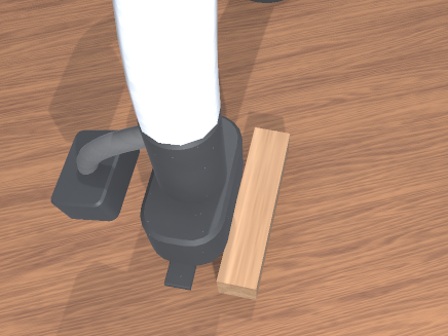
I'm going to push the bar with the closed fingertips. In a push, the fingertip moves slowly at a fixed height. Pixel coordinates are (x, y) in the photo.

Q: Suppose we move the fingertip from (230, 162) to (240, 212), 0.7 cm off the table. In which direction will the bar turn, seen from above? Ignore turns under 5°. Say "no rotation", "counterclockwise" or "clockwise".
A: no rotation
